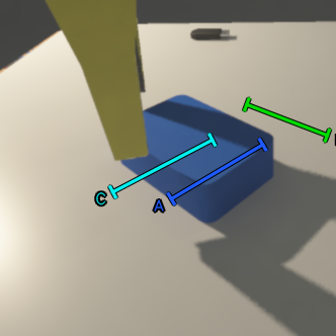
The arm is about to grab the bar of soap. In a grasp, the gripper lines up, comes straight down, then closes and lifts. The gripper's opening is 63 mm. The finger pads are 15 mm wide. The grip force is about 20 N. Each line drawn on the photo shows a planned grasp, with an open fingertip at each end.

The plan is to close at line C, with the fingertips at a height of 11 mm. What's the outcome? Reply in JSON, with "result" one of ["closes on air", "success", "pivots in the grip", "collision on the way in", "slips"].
{"result": "collision on the way in"}
